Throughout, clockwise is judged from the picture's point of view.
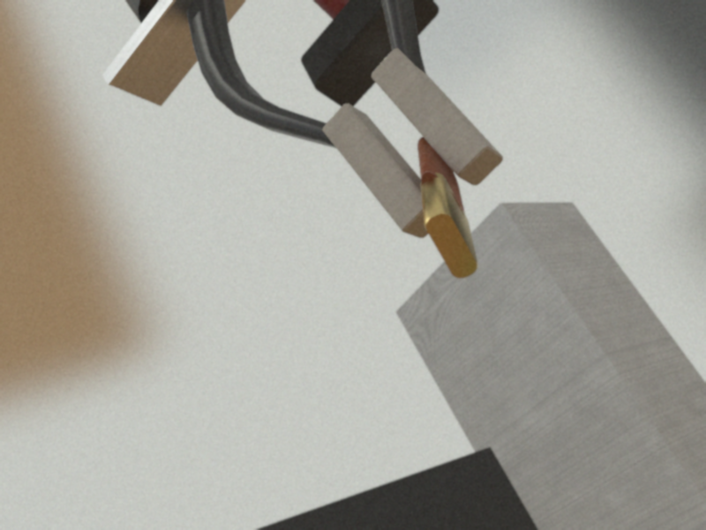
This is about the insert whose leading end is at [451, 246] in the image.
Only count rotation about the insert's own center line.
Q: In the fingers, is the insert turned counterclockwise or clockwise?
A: clockwise
